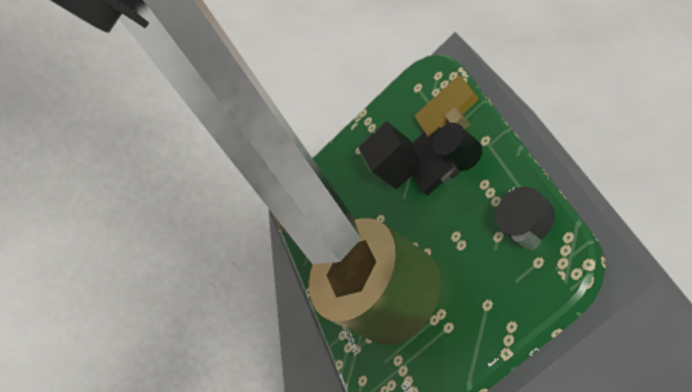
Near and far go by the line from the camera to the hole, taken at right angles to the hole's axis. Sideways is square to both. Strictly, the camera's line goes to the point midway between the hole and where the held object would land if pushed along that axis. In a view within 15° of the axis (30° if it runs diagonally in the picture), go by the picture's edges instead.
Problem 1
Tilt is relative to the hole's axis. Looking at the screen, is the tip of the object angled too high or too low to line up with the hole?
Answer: Too low

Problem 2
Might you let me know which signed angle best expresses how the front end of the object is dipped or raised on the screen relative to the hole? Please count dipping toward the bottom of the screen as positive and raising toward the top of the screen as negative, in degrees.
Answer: +17°

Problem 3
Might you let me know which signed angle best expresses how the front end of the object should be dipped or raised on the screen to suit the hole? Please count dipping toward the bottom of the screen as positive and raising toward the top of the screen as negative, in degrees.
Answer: -17°

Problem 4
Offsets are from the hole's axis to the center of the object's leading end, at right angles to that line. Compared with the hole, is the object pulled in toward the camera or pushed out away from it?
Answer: Pulled in

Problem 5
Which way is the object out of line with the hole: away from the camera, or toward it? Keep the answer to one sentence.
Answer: It is out of line toward the camera.

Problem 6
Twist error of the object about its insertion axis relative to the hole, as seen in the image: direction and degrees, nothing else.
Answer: clockwise 4°

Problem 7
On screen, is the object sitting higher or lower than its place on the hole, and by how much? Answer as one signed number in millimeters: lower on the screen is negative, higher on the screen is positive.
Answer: +2.1 mm

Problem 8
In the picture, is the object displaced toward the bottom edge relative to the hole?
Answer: No
